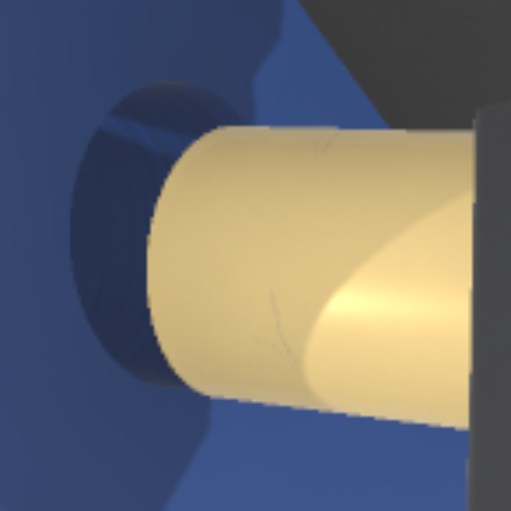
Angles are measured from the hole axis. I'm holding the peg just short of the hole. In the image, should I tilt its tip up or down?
Down

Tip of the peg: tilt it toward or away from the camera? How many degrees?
Away, 4°

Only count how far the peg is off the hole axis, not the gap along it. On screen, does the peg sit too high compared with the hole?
No
